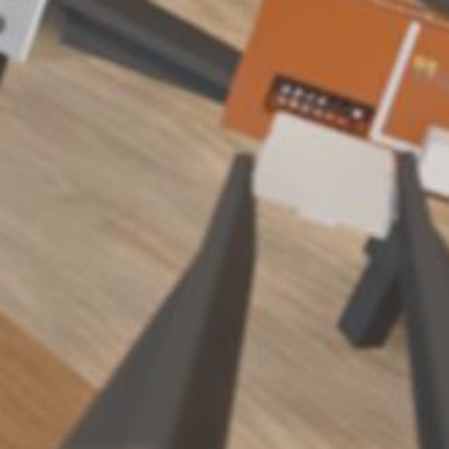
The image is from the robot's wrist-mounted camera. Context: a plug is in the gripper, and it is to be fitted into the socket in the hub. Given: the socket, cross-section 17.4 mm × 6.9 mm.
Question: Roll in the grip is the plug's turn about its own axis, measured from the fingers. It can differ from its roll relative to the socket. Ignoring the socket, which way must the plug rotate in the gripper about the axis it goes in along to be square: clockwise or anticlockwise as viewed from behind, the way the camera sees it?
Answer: anticlockwise
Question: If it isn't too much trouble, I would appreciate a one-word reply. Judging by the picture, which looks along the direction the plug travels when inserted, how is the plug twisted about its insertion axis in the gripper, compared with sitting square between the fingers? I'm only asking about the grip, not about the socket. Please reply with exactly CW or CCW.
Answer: CW
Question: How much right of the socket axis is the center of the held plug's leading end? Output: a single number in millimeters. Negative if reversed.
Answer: +1.6
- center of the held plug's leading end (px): (327, 152)
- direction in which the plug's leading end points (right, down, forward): [0.01, -0.22, 0.97]
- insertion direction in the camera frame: [0.01, -0.23, 0.97]
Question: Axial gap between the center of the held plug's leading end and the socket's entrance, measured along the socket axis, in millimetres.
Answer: Can't tell exactly from nearly end-on: roughly 19 to 42 mm. A look from the side would help.
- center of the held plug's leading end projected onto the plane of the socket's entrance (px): (329, 107)
